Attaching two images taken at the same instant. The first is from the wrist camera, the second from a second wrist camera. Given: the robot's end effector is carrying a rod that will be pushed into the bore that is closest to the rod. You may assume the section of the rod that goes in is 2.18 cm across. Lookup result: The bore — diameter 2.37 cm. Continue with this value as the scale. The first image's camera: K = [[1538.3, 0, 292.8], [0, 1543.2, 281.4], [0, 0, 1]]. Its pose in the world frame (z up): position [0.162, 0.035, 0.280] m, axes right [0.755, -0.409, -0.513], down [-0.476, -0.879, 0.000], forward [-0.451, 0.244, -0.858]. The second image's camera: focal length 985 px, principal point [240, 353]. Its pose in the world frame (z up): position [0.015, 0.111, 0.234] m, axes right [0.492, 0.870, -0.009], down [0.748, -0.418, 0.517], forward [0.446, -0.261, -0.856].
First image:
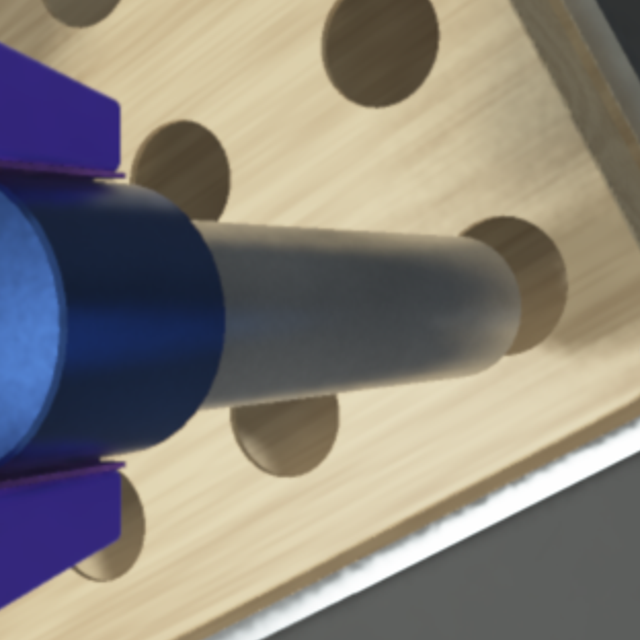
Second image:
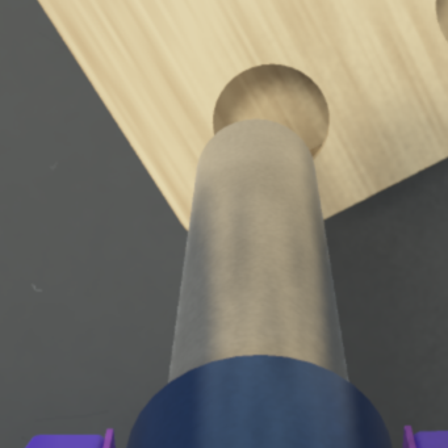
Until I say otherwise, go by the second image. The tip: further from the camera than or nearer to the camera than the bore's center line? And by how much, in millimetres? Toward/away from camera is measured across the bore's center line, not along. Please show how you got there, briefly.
The second image: tip at [255, 177], bore at [271, 122]
The first image: tip at [455, 307], bore at [501, 285]
Let g be the gap along the axis, d the offset away from the second image's camera, and s the offset to the right in the second image
s ≈ -3.3 mm
In the second image it looks 9.5 mm out along the axis: 0.31 g + 0.95 d + 0.02 s = 9.5
In the first image it looks 7.1 mm out along the axis: 0.39 g - 0.92 d + 0.02 s = 7.1
Solving: g = 23.8 mm, d = 2.3 mm
So: Further, 2.3 mm
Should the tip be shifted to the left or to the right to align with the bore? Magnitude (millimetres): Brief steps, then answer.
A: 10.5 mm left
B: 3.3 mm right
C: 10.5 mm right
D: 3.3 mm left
Tip at [255, 177], bore at [271, 122]
Gap along the axis ≈ 23.7 mm
Pushed straight in, it lands at [255, 135]
Its miss has a component of 16.2 px to the left
Scale that way ≈ 4.95 px/mm
Offset = 16.2 / 4.95 = 3.3 mm
So: B
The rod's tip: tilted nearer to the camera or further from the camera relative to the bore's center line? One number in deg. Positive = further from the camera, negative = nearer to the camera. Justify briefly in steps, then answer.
If it were straight, the rod would be seen about 21° from end-on
It's seen about 21° from end-on
Its tail end leans 21 - 21 = 0°
So: 0
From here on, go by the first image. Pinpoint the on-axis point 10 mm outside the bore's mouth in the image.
[477, 285]
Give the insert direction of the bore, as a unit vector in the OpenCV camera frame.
[0.51, 0.00, 0.86]
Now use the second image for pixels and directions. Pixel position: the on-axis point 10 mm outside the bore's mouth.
[272, 139]
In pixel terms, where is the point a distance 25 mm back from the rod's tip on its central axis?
[256, 233]
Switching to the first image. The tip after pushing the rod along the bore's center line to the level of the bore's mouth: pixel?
[514, 305]
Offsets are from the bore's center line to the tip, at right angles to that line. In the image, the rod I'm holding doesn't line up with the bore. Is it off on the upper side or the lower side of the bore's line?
lower
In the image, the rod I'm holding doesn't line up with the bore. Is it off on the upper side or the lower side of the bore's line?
lower
